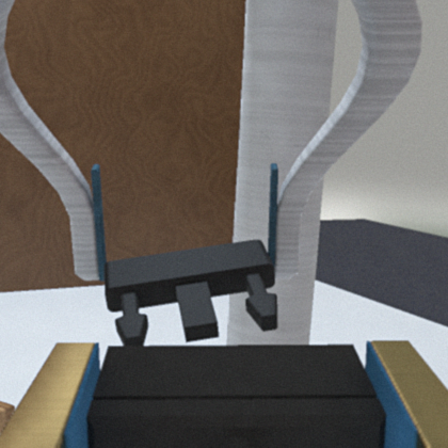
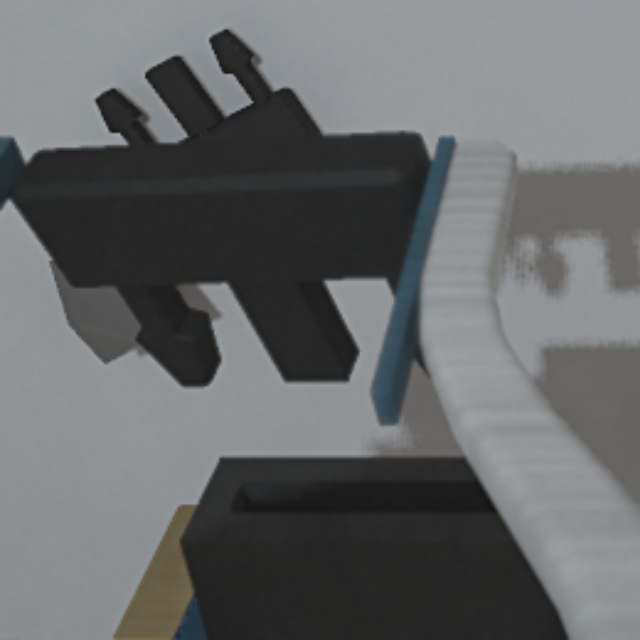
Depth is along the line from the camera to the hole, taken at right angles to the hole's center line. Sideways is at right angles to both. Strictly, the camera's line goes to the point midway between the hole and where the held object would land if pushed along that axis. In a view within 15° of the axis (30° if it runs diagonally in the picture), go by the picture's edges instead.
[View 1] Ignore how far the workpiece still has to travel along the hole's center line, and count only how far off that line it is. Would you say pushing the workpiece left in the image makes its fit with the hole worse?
Yes
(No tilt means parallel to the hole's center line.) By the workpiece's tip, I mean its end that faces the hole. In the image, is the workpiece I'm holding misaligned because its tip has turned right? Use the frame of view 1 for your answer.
Yes
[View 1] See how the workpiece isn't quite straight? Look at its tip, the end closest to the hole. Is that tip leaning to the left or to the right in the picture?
Right
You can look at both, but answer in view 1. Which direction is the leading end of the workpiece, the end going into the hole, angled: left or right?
right
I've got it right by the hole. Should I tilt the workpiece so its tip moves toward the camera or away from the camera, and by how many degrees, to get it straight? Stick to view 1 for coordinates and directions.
Tip toward the camera, 11°
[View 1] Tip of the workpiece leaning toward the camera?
No
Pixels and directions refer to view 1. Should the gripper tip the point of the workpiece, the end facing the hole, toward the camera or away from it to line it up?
Toward the camera
